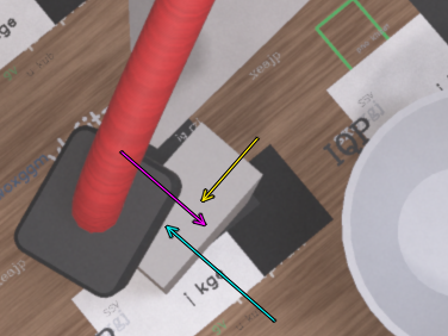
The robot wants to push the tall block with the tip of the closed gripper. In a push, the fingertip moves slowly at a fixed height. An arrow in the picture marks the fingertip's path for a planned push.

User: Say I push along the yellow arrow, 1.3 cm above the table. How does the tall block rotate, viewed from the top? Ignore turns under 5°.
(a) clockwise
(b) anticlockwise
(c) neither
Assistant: c
